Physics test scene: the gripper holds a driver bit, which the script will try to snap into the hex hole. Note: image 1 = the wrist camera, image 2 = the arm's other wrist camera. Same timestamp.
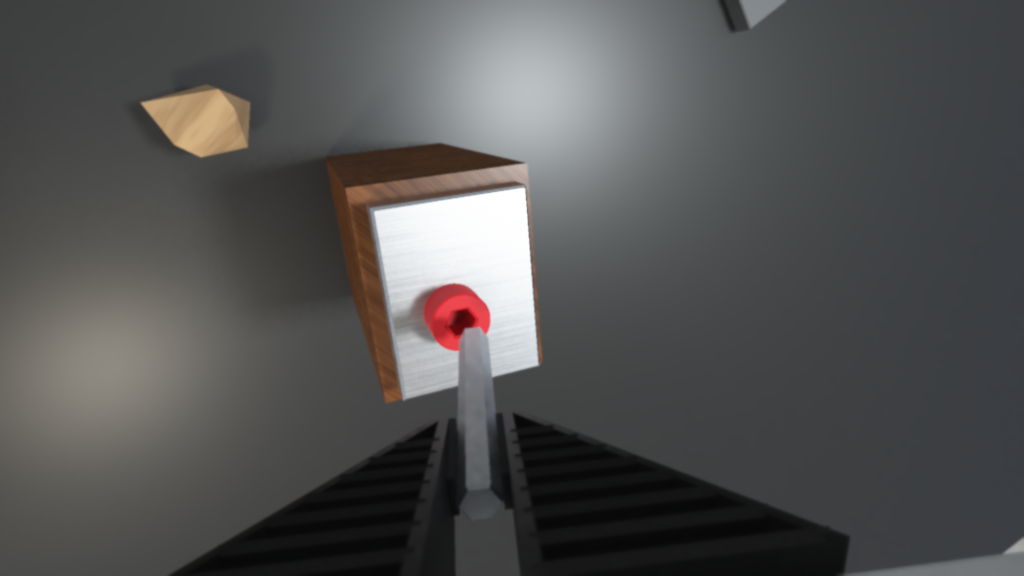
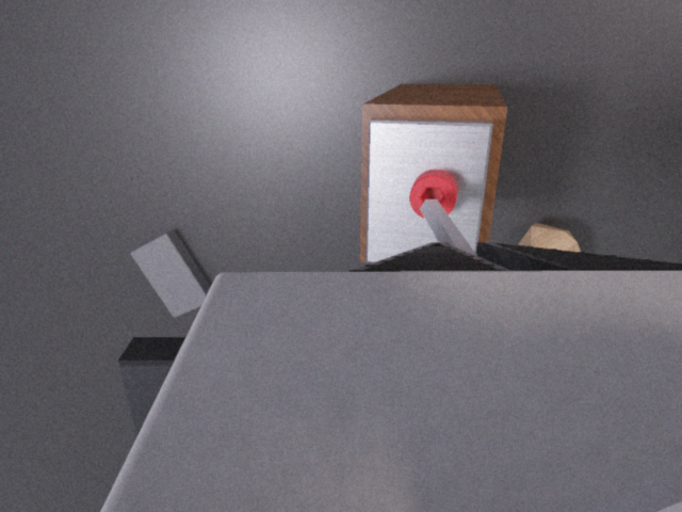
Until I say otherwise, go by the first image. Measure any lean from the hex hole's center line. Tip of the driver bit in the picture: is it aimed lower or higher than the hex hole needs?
higher
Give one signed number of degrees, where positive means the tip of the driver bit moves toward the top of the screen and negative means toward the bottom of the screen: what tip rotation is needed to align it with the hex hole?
-1.6
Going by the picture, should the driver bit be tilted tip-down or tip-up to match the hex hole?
tip-down
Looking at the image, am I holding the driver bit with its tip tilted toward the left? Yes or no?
No
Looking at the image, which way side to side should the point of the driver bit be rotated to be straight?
Left
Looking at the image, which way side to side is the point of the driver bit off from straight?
Right
